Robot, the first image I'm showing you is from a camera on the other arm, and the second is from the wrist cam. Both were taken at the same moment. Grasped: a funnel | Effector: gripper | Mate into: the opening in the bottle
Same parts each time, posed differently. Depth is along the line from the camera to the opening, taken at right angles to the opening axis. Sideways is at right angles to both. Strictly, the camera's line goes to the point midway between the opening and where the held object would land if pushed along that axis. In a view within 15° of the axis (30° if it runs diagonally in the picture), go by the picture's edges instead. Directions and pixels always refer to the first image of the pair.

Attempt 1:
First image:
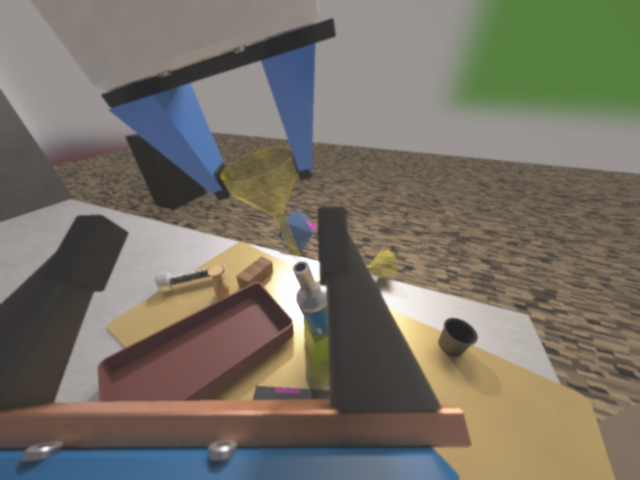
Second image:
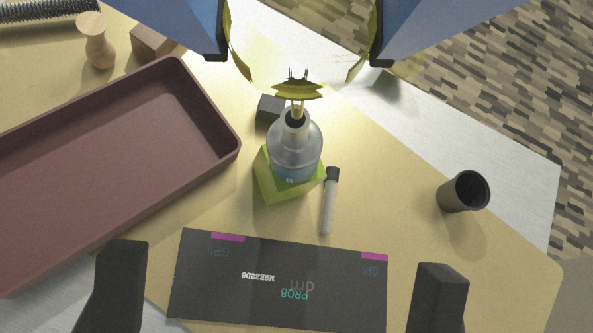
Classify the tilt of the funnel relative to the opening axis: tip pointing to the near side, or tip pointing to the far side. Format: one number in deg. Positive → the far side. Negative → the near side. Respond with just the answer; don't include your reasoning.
0
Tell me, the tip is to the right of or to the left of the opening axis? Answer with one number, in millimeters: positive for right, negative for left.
0.4
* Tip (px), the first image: [297, 259]

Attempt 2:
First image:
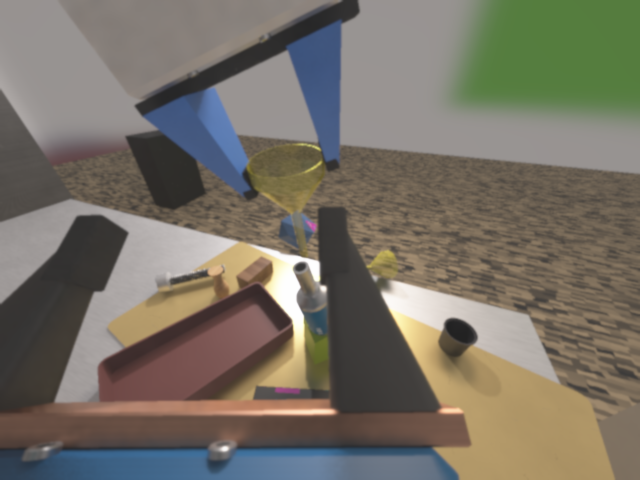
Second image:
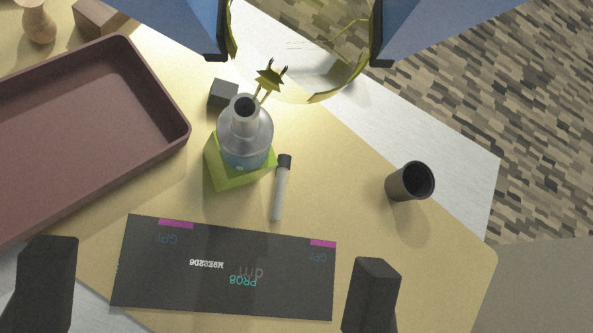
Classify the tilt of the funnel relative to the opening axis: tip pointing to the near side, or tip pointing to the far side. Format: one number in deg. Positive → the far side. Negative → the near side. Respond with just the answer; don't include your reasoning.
5
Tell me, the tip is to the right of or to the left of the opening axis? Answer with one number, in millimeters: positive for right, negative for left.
6.6
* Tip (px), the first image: [304, 256]

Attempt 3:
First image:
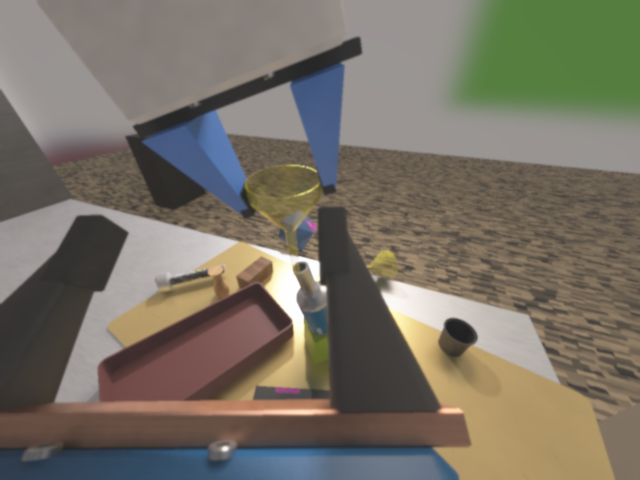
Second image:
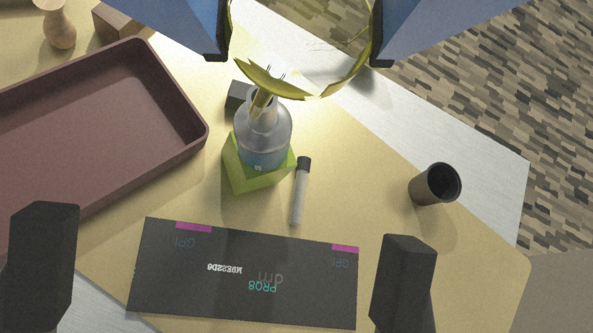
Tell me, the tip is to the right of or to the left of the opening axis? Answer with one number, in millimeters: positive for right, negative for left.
-5.8
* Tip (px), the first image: [296, 274]
